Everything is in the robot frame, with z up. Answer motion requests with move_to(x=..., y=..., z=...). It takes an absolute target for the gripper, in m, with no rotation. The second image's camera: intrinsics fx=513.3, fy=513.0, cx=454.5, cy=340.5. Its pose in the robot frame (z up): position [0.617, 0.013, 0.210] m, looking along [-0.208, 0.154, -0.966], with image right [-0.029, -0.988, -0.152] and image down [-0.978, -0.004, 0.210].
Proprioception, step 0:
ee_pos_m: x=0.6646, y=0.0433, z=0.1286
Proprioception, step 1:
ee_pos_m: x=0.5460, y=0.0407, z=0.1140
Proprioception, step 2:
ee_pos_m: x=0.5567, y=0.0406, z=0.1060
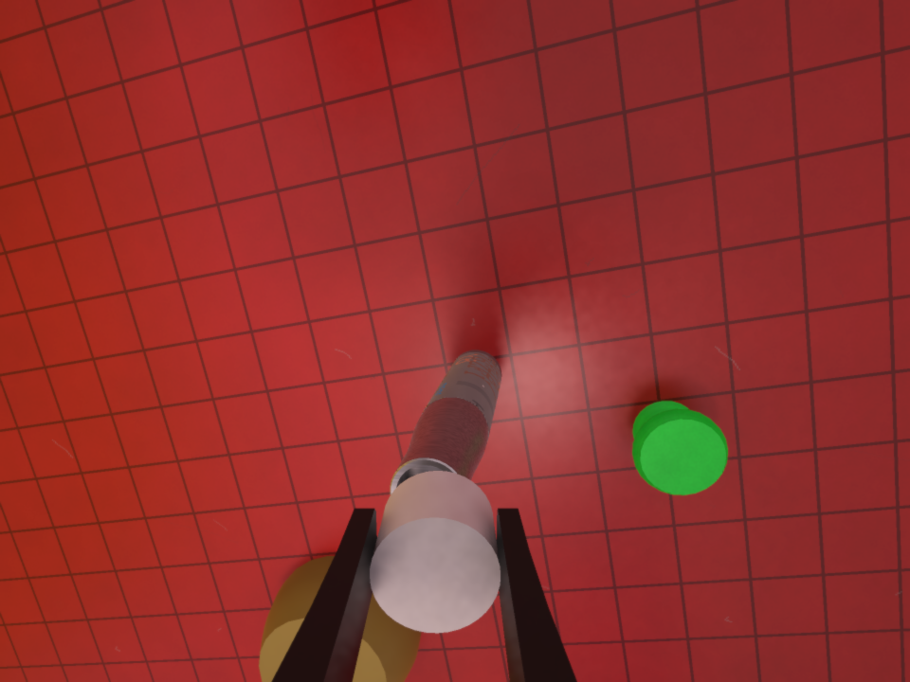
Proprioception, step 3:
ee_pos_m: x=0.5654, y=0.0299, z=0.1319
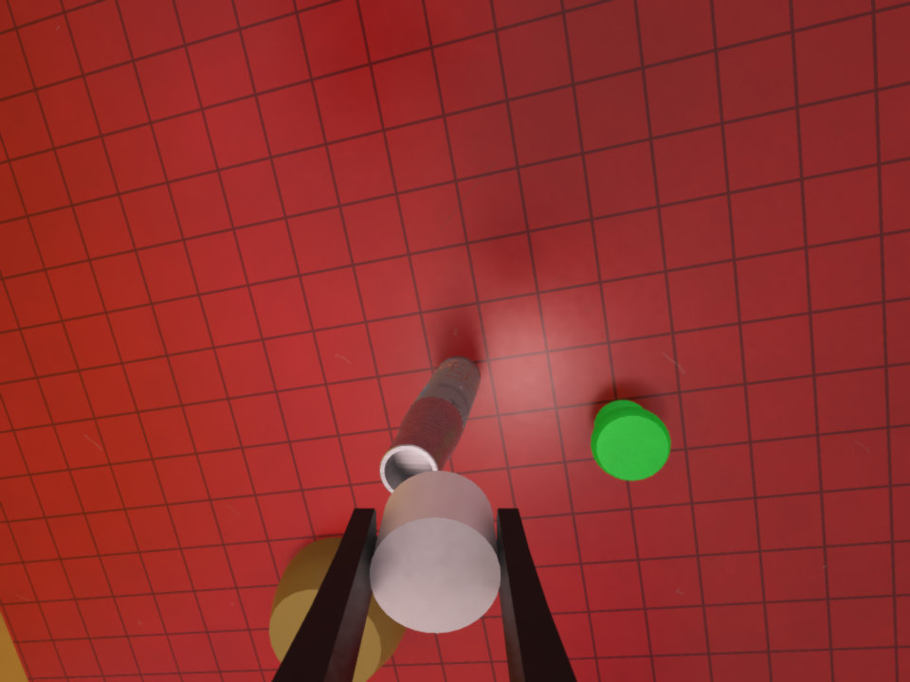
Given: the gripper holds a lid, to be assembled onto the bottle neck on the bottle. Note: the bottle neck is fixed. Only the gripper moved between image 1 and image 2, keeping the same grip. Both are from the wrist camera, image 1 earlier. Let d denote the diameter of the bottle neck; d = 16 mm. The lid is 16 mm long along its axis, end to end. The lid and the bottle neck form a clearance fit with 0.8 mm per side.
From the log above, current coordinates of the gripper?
x=0.5654, y=0.0299, z=0.1319
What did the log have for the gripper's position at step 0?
x=0.6646, y=0.0433, z=0.1286
